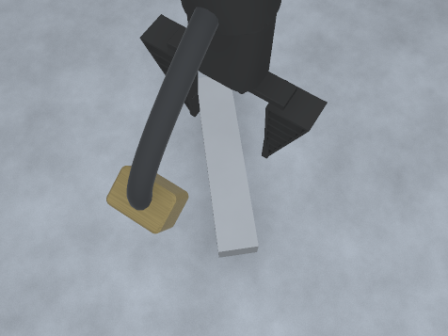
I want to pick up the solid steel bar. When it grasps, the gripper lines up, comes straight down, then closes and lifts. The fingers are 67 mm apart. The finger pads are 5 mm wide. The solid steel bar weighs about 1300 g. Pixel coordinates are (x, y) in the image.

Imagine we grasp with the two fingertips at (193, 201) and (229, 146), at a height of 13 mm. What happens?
A finger hits the solid steel bar on the way in.
